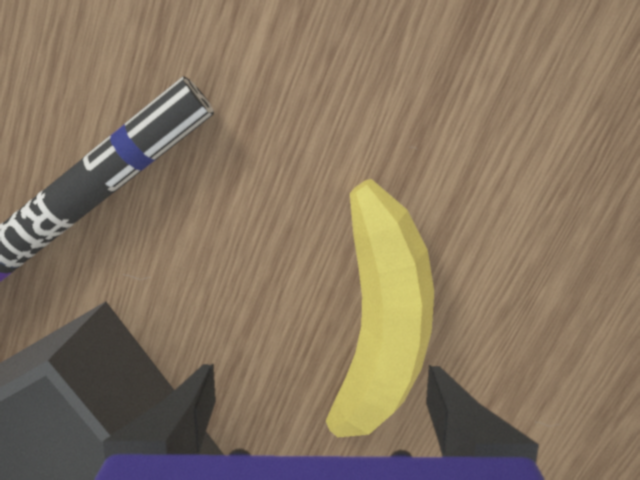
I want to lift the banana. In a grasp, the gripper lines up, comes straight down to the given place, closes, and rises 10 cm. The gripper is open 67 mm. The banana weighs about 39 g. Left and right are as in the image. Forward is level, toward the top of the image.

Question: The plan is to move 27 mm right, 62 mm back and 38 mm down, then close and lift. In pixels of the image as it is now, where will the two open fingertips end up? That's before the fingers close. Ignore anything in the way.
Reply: (306, 462) and (465, 463)

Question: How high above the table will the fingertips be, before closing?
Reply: 13 mm

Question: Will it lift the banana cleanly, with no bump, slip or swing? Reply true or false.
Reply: false
